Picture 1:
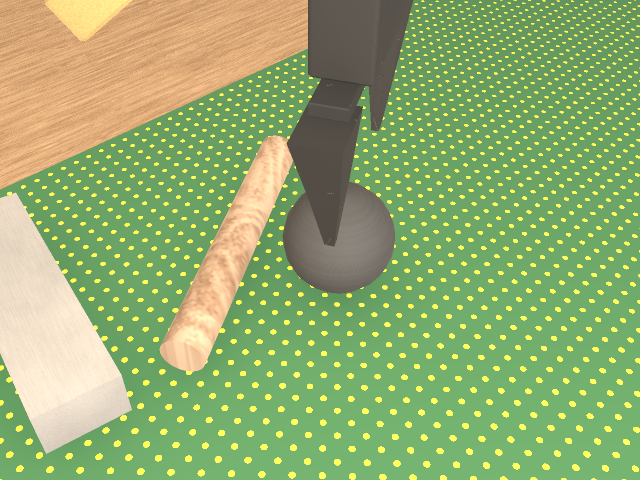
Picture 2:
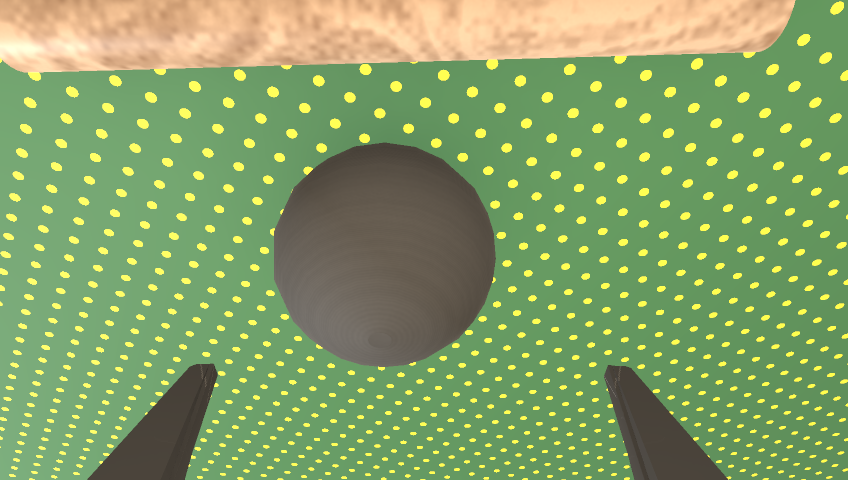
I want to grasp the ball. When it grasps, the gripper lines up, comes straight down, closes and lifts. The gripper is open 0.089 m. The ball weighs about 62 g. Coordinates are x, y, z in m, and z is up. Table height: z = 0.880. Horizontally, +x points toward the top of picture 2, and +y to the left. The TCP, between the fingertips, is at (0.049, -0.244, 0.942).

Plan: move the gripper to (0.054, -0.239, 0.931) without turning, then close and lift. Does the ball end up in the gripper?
No.

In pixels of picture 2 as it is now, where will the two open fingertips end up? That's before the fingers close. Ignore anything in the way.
(203, 317) and (578, 319)

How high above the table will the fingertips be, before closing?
0.051 m

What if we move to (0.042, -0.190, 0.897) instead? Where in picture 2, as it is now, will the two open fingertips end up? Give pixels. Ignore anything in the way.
(82, 259) and (382, 261)

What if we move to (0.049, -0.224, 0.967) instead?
(78, 472) and (535, 472)

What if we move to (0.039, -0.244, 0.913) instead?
(253, 305) and (571, 307)

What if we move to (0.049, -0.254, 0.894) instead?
(294, 232) and (595, 234)

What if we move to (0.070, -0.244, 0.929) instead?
(209, 259) and (609, 262)

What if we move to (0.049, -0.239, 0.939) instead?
(196, 356) and (578, 357)

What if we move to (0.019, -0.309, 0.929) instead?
(487, 394) and (800, 395)
